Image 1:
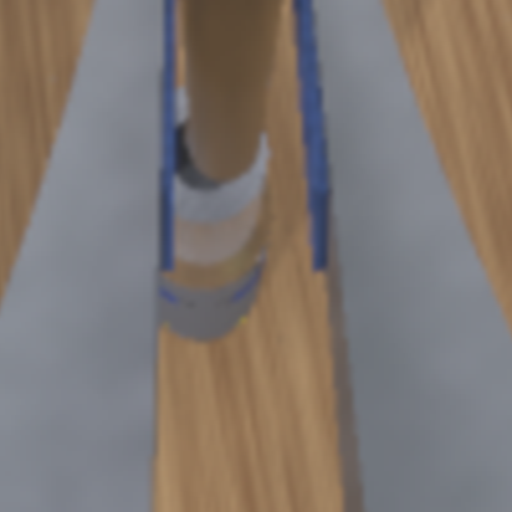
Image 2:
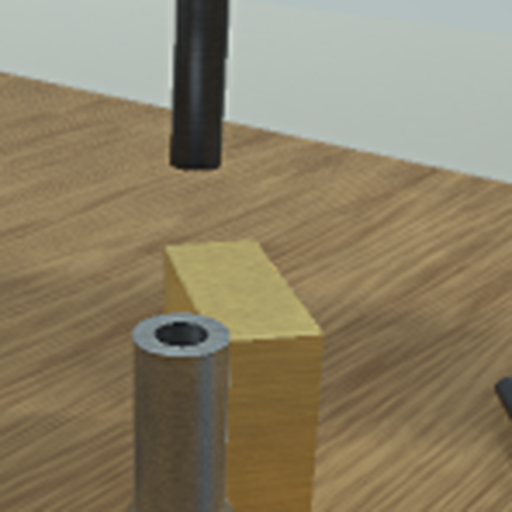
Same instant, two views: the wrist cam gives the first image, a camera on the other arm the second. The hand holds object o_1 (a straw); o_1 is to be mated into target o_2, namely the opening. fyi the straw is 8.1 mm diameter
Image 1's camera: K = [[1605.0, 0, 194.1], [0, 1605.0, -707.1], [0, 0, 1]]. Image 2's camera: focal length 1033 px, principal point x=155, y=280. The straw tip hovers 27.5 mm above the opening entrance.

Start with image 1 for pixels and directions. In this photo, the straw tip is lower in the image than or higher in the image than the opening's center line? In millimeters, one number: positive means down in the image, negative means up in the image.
4.1
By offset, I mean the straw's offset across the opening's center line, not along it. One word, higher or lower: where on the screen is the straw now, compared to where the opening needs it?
lower
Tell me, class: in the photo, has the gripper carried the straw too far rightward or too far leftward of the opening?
It has carried it too far rightward.
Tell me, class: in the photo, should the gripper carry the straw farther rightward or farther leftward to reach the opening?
It should carry it farther leftward.
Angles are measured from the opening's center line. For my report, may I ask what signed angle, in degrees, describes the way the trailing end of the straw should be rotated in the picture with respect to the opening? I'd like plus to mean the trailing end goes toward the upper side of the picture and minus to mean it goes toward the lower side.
+2°
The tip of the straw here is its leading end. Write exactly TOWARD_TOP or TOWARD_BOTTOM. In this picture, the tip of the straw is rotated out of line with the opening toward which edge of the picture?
TOWARD_TOP
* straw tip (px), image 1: x=224, y=140
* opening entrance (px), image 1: x=204, y=151
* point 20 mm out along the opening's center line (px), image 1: x=205, y=115
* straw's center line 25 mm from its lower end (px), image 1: x=226, y=96
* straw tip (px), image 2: x=195, y=164
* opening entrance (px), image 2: x=181, y=334
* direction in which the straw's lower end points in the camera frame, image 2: [-0.03, 0.92, 0.38]
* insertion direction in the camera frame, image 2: [0.00, 0.92, 0.40]
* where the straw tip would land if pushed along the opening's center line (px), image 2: x=192, y=323
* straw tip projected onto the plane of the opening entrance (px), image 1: x=221, y=187
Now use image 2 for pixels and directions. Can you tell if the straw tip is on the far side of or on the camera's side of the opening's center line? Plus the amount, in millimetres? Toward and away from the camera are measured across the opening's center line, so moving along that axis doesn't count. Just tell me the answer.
4.2 mm to the far side
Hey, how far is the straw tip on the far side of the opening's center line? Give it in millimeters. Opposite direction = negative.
4.2
